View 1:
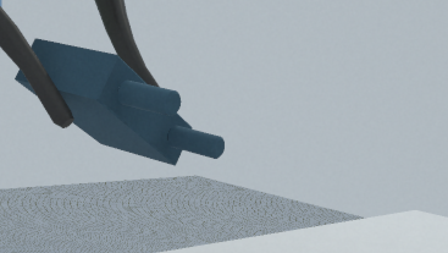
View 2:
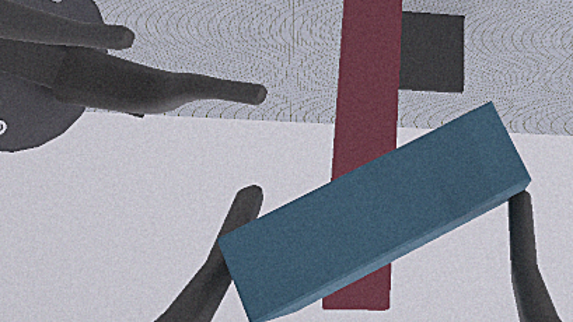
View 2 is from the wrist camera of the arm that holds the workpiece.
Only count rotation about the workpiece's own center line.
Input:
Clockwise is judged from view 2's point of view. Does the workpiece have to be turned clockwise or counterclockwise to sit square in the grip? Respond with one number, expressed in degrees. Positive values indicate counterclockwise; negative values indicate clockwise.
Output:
-27
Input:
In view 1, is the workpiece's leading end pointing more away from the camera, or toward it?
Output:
toward
